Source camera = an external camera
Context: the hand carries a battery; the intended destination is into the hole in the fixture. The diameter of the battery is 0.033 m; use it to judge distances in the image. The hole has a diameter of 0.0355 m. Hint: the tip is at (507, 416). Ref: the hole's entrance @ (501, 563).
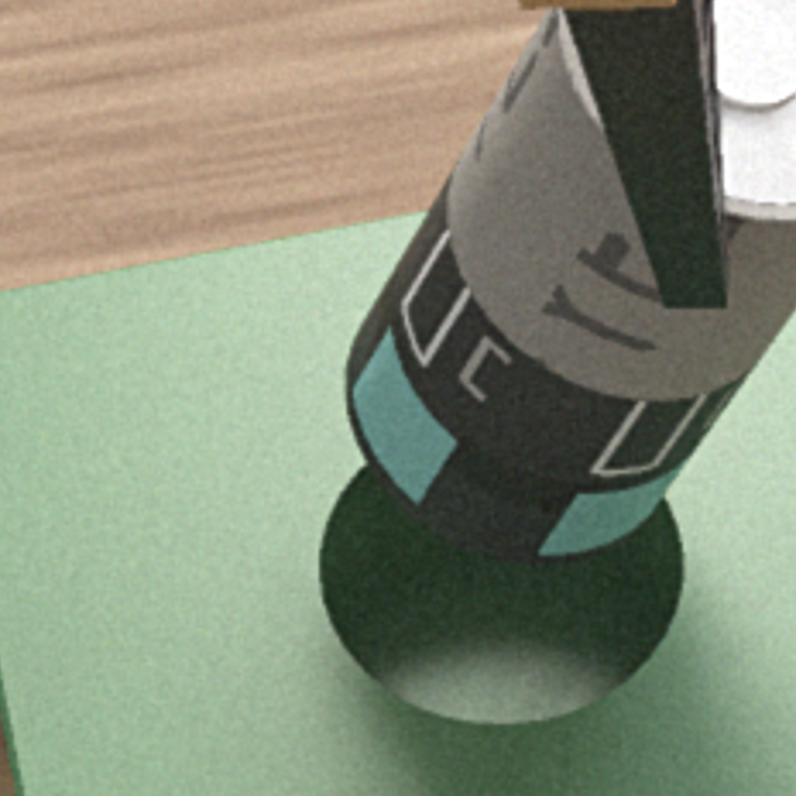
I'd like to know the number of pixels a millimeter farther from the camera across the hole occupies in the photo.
8.8

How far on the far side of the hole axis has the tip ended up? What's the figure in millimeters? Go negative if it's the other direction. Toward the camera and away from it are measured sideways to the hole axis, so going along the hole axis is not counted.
7.1

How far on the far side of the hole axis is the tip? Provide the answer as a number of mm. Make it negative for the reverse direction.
7.1

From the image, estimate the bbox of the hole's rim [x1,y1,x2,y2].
[319, 411, 683, 722]

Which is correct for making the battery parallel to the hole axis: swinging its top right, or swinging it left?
Left

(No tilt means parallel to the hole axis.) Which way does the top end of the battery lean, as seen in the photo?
Right

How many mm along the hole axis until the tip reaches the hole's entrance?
15.4 mm

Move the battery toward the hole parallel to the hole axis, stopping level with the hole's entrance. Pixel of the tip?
(509, 502)

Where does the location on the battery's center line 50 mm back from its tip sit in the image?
(695, 128)

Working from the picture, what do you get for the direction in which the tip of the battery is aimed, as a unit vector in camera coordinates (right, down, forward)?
[-0.30, 0.53, 0.79]
